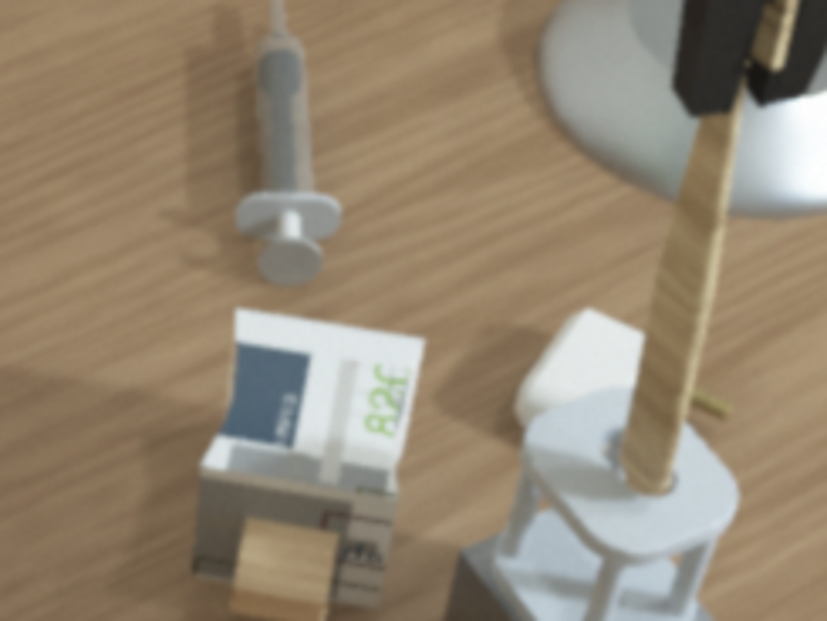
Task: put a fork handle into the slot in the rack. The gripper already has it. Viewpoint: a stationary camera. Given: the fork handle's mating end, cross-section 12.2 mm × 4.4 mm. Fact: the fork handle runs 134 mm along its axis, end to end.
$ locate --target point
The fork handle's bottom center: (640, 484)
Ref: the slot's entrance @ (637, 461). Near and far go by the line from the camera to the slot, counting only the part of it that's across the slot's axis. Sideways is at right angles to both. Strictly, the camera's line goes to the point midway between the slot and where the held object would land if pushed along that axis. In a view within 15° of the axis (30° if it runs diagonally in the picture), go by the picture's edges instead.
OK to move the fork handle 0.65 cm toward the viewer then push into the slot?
No. That move goes the wrong way. Swing the fork handle's top 4° to the right and 7° toward the viewer, pivoting on its bottom. Move the fork handle 0.65 cm away from the viewer. Then guide it straight in.

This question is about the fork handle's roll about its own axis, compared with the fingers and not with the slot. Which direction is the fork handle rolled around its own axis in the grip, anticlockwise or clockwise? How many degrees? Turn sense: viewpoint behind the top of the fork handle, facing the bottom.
anticlockwise, 13°

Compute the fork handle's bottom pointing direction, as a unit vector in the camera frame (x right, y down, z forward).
[0.00, 0.74, 0.67]

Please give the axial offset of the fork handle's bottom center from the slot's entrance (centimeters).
0.14 cm

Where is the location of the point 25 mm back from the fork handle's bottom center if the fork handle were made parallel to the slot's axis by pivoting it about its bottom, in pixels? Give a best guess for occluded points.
(669, 395)

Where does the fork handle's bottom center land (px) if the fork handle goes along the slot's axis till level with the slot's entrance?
(639, 489)
